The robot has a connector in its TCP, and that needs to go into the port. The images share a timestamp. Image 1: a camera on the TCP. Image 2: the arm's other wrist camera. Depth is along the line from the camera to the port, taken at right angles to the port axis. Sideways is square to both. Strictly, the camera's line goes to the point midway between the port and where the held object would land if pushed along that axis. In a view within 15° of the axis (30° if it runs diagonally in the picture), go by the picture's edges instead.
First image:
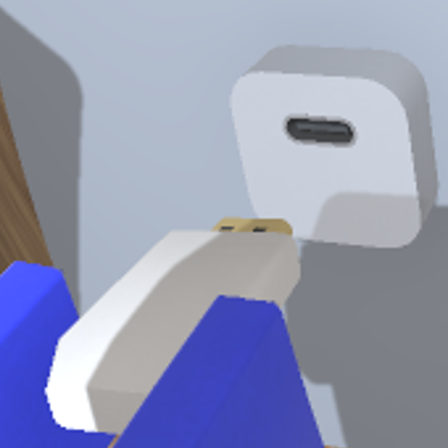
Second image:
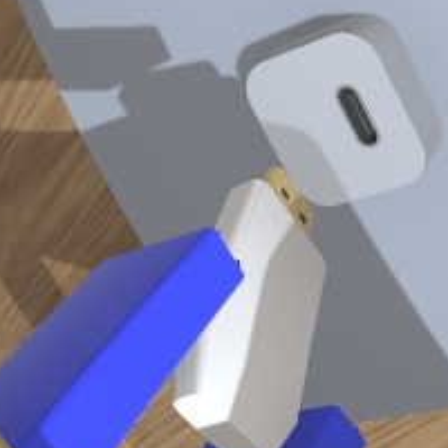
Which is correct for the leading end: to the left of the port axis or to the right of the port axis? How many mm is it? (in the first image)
1.0 mm right

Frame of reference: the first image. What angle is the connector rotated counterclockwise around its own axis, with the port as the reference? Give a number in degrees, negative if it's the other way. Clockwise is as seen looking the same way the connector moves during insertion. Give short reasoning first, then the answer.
Across its leading end, its midline runs from [219, 228] to [292, 229]
Matched to the port, that would run from [218, 227] to [292, 230]
So it's rolled about 1° counterclockwise
=> 1

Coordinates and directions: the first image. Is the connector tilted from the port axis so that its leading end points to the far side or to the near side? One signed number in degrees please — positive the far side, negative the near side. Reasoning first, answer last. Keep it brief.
Leading end at [255, 229]
30 mm back along its center line: [140, 368]
If it were straight, that would be at [113, 426]
The difference has a component of 52.0 px to the near side
At about 6.79 px/mm, that's 52.0 / 6.79 = 7.7 mm
Its rear end leans asin(7.7 / 30) = 15° that way, so its leading end points to the far side
=> 15
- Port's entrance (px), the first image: [319, 130]
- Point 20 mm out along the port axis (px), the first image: [248, 221]
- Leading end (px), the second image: [290, 193]
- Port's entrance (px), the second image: [357, 116]
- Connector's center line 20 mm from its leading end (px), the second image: [255, 306]
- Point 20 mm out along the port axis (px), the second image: [294, 188]
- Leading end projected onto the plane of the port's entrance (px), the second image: [353, 121]
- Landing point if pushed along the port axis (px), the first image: [324, 138]
